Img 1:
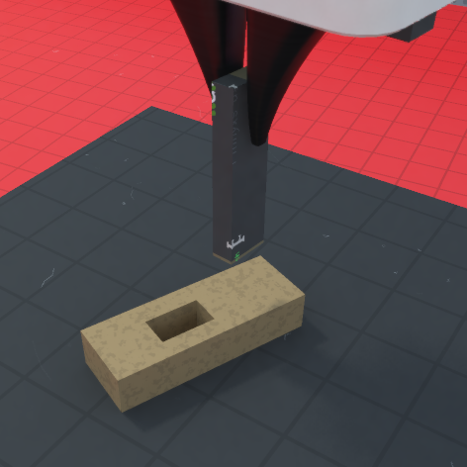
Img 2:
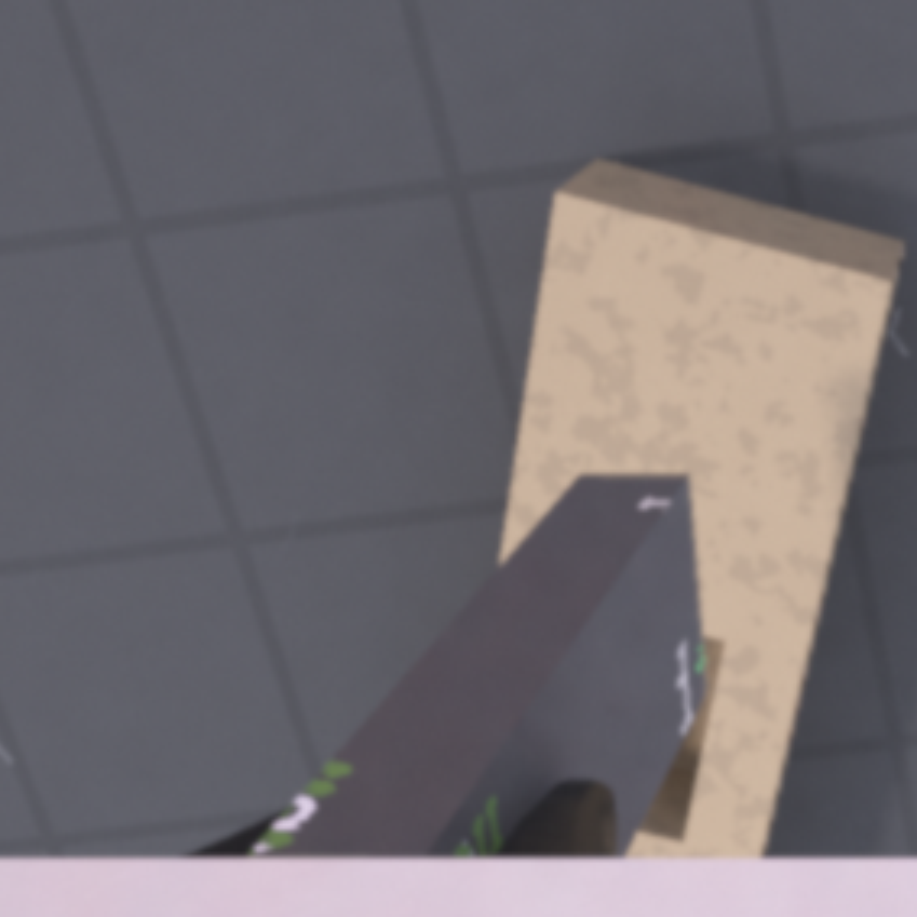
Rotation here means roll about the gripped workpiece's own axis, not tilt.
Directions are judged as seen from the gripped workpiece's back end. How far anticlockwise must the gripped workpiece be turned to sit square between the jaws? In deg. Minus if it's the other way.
0
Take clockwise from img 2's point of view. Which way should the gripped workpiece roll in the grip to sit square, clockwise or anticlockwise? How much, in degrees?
0 degrees
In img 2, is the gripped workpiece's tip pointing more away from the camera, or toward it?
Away
